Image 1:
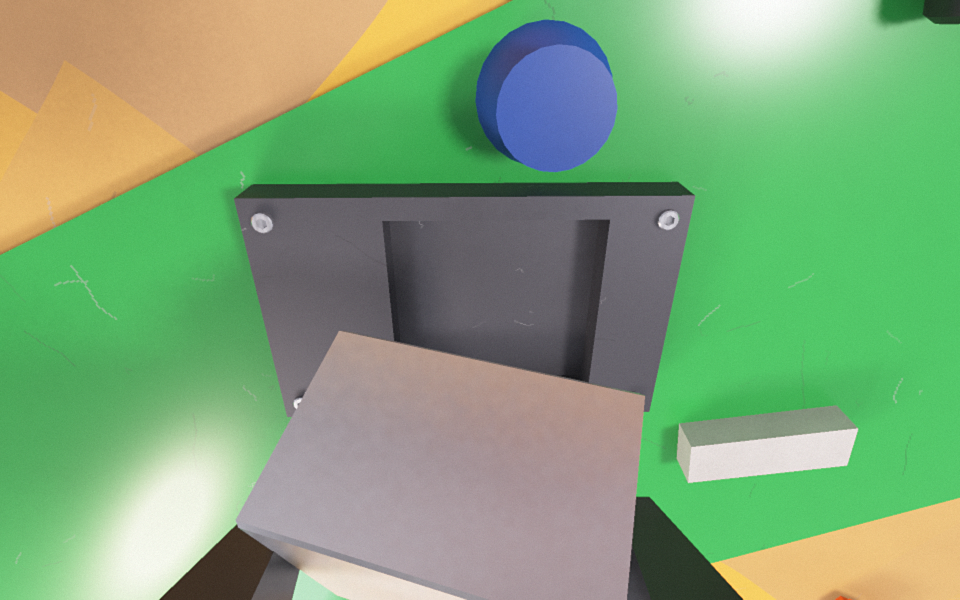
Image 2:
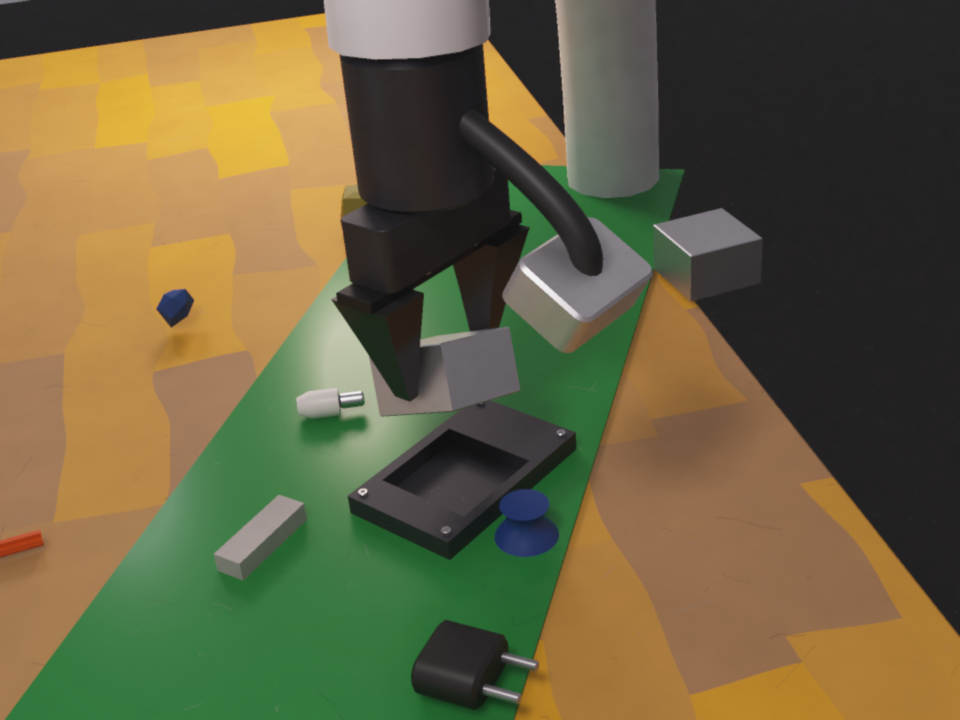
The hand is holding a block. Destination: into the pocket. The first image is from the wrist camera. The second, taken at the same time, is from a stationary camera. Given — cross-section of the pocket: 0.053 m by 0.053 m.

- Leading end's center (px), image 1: (488, 426)
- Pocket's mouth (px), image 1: (495, 317)
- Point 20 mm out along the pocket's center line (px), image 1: (499, 364)
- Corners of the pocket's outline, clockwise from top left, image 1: (382, 221), (610, 219), (586, 396), (399, 399)
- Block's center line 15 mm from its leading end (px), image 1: (466, 503)
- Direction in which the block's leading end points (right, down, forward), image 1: [0.27, -0.76, 0.60]
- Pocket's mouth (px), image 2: (456, 470)
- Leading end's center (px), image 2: (450, 404)
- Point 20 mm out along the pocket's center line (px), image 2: (452, 437)
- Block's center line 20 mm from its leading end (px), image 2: (443, 364)
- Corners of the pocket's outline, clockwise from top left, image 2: (381, 480), (449, 428), (529, 460), (463, 516)
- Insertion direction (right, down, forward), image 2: [0.08, 0.85, 0.53]
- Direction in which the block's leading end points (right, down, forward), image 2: [0.18, 0.98, 0.08]
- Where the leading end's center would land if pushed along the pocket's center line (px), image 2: (457, 466)
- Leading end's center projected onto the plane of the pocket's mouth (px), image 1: (483, 323)
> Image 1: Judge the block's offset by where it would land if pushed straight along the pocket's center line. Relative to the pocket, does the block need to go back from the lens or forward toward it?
Forward toward the lens, 1.4 mm.
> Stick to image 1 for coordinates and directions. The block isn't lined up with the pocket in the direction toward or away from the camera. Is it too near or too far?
Too far
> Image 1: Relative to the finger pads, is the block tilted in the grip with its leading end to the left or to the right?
Right
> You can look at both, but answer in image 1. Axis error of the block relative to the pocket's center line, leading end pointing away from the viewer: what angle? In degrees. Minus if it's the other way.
-21
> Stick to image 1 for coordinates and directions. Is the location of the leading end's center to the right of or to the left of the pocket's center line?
Left
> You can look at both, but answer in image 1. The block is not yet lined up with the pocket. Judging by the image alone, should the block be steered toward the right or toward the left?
Toward the right
